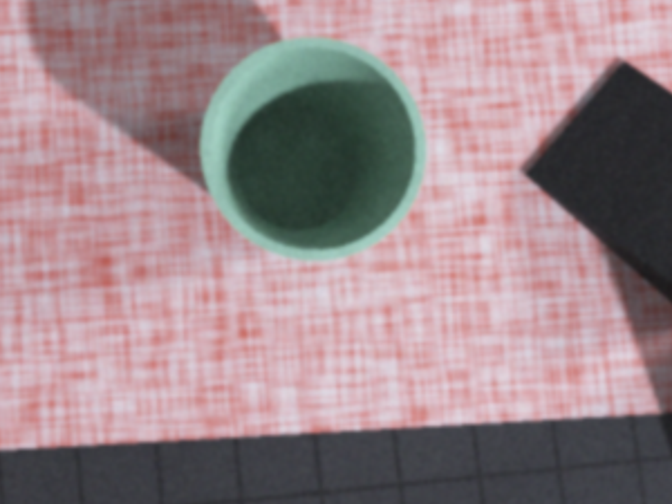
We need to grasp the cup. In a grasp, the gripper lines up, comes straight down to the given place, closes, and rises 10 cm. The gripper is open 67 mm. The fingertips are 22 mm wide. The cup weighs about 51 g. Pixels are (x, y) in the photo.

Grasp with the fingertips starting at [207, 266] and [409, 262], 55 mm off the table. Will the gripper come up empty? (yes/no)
yes
